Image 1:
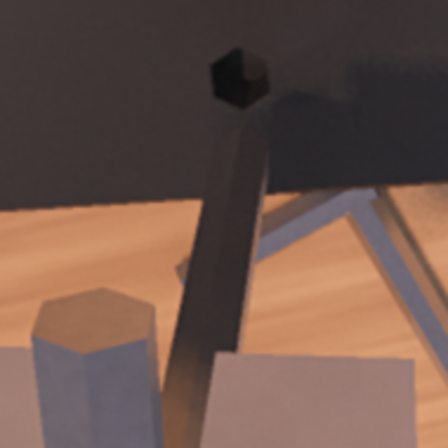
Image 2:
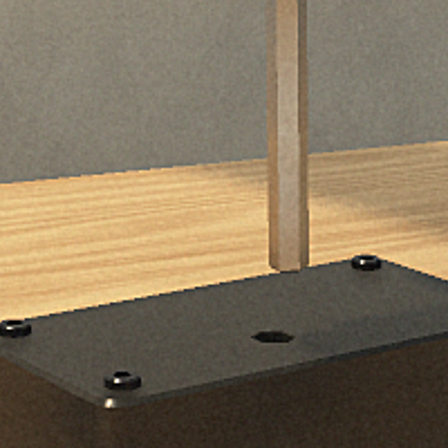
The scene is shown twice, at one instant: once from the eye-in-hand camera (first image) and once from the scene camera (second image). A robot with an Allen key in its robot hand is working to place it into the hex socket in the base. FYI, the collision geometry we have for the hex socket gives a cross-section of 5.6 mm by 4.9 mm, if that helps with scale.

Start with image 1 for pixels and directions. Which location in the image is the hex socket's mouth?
x=240, y=80
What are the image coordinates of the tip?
x=242, y=153
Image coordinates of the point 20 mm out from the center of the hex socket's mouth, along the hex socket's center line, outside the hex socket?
x=230, y=173
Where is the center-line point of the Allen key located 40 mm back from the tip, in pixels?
x=194, y=421
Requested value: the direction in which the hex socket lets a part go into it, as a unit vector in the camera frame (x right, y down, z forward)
[-0.03, -0.59, 0.81]
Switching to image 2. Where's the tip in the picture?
x=288, y=267
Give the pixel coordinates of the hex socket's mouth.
x=273, y=336
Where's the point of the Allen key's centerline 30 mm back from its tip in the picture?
x=286, y=35
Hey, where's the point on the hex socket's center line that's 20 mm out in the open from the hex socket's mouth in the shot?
x=275, y=185
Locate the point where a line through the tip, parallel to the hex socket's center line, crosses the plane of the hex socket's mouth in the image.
x=288, y=341
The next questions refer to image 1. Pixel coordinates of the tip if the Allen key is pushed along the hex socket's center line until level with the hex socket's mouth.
x=246, y=109
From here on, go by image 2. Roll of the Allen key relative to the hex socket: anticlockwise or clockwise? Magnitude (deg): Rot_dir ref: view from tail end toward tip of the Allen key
clockwise, 5°
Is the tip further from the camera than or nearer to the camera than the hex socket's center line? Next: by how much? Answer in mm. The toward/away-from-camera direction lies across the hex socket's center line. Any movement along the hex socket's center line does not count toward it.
nearer, 2 mm
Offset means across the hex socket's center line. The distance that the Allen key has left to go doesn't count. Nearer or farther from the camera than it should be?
nearer
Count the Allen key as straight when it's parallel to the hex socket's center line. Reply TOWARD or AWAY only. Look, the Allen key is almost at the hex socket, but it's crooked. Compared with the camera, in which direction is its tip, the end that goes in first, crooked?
AWAY
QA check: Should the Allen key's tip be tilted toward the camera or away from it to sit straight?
The tip should be tilted 3° toward the camera.
